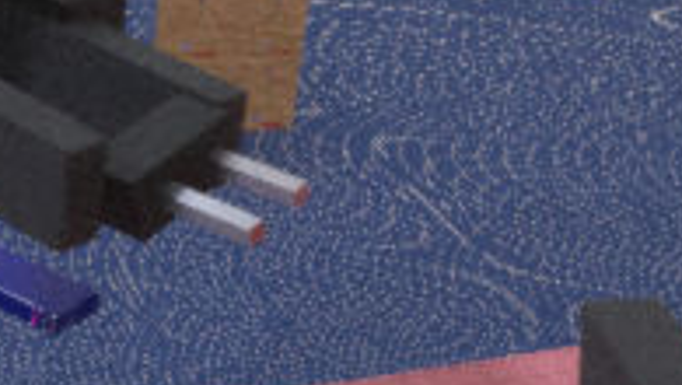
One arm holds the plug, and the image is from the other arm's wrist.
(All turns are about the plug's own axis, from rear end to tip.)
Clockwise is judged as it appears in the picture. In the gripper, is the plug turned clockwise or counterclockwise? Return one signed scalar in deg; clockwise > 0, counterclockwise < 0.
-15.9
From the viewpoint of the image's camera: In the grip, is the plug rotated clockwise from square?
no
